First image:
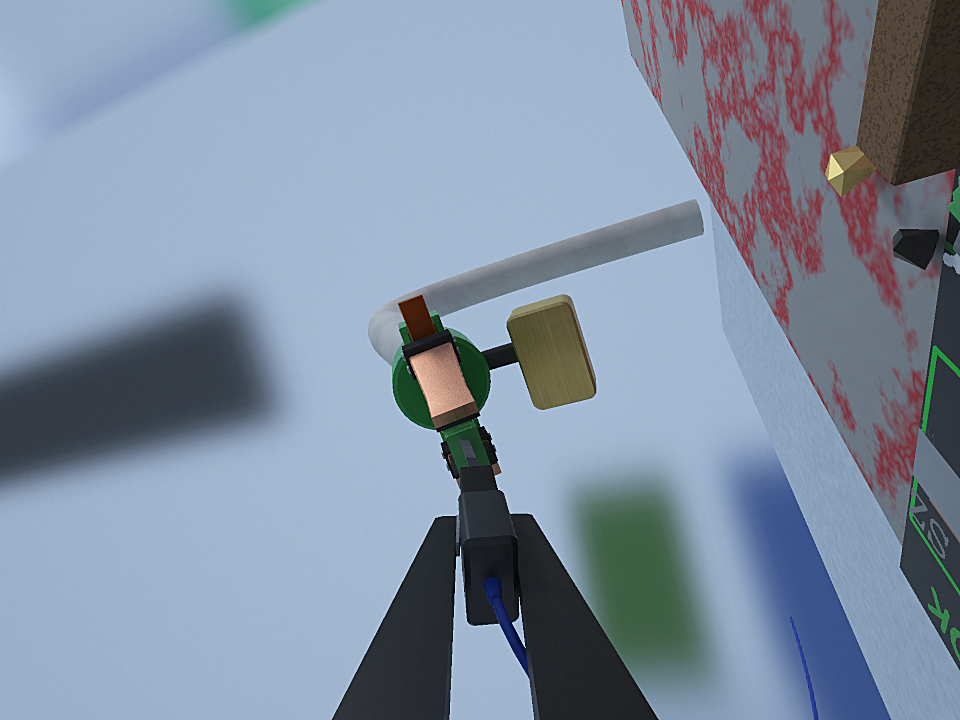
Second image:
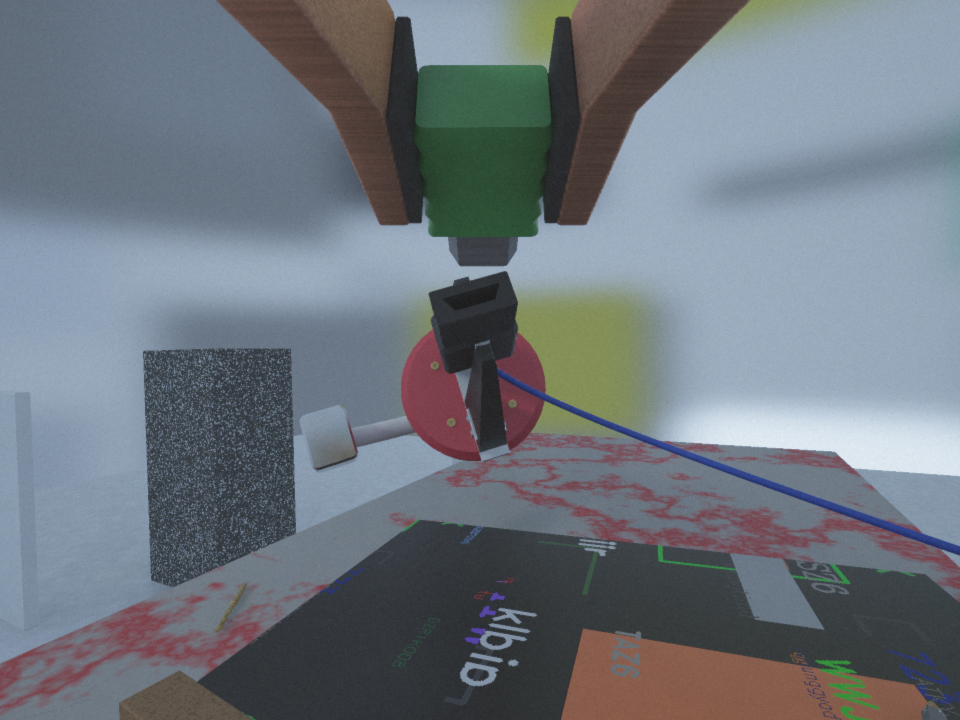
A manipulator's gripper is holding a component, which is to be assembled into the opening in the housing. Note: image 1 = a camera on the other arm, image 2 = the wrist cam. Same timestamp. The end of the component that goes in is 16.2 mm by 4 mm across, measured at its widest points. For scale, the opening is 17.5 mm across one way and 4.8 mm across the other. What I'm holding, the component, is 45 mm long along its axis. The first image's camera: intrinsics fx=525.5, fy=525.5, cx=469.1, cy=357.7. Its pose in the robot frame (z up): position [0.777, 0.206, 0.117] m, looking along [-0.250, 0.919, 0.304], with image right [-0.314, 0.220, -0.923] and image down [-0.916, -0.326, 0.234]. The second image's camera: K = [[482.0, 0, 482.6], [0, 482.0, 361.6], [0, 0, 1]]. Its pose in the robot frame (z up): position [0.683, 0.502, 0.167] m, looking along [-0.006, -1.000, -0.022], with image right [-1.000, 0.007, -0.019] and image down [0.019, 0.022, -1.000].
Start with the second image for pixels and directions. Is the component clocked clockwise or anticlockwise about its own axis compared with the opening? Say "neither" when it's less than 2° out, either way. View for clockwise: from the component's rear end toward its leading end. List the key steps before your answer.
Across its leading end, its midline runs from x=451, y=259 to x=514, y=259
Matched to the opening, that would run from x=453, y=267 to x=512, y=251
So it's rolled about 17° clockwise
Final answer: Clockwise
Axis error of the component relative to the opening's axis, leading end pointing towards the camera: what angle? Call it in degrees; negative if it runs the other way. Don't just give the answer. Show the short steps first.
If it were straight, the component would be seen about 29° from end-on
It's seen about 33° from end-on
Its rear end leans 33 - 29 = 4° further from the camera, so its leading end points nearer to the camera
Final answer: 4
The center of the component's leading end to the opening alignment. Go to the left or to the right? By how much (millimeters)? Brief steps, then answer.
Leading end at x=483, y=259, opening at x=473, y=297
Gap along the axis ≈ 24.6 mm
Pushed straight in, it lands at x=483, y=301
Its miss has a component of 9.8 px to the right
Scale that way ≈ 3.45 px/mm
Offset = 9.8 / 3.45 = 2.8 mm
Final answer: Left, 2.8 mm
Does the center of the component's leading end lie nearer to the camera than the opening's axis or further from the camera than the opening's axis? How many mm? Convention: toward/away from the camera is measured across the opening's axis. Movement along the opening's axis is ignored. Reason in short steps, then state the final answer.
The second image: leading end at x=483, y=259, opening at x=473, y=297
The first image: leading end at x=476, y=471, opening at x=476, y=497
Let g be the gap along the axis, d the offset away from the second image's camera, and s the offset to the right in the second image
s ≈ 2.8 mm
In the second image it looks 9.0 mm out along the axis: 0.41 g + 0.91 d - 0.02 s = 9.0
In the first image it looks 9.6 mm out along the axis: 0.49 g - 0.14 d - 0.86 s = 9.6
Solving: g = 24.2 mm, d = -1.0 mm
Final answer: Nearer, 1.0 mm
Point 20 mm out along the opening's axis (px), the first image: x=472, y=471
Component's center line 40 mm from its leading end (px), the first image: x=462, y=436
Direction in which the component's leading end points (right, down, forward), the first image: [0.15, 0.21, -0.97]
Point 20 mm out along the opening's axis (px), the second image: x=471, y=264
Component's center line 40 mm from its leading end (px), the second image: x=483, y=121
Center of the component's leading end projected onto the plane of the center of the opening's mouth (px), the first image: x=482, y=502
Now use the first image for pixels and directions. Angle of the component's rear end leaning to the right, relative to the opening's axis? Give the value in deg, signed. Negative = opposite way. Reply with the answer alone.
-5
